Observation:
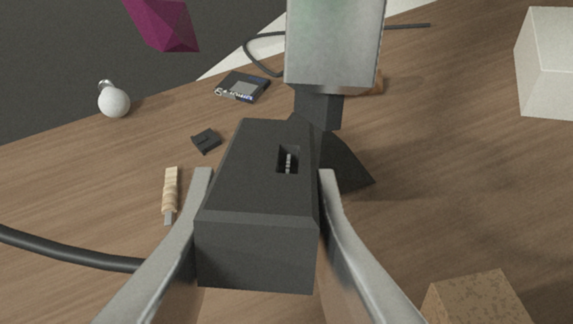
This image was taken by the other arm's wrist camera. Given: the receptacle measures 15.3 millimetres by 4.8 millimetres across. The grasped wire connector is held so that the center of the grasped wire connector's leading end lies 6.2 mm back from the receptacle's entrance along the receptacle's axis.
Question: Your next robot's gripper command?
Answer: Roll the grasped wire connector 28° clockwise, as seen from its tail end. Shift the grasped wire connector 6 mm left and 9 mm to the near side. Then push it straight in.
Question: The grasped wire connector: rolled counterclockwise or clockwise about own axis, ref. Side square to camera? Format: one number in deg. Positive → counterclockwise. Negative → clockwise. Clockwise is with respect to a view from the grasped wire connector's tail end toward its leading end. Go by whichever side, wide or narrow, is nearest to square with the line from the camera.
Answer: +31
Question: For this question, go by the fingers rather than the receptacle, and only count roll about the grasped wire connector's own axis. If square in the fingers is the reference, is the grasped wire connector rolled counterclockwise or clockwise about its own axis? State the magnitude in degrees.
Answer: counterclockwise, 28°
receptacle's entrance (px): [288, 157]
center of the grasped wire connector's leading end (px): [315, 120]
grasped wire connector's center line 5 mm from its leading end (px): [317, 99]
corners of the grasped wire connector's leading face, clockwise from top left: [292, 111], [308, 110], [341, 130], [323, 132]
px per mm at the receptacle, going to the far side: 1.9
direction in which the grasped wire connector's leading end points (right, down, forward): [-0.04, 0.90, 0.43]
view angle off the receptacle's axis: 65°
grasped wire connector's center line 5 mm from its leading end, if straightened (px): [317, 99]
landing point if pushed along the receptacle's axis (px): [313, 144]
